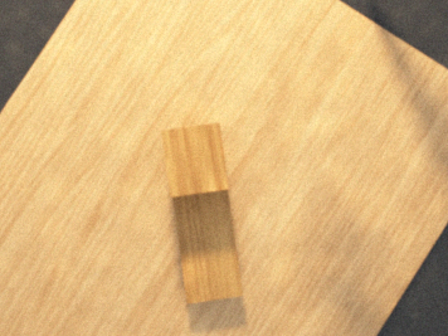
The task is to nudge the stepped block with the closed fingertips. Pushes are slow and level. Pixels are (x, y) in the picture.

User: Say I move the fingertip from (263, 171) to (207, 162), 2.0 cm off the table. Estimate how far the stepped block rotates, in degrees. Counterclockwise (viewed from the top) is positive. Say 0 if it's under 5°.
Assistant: 12
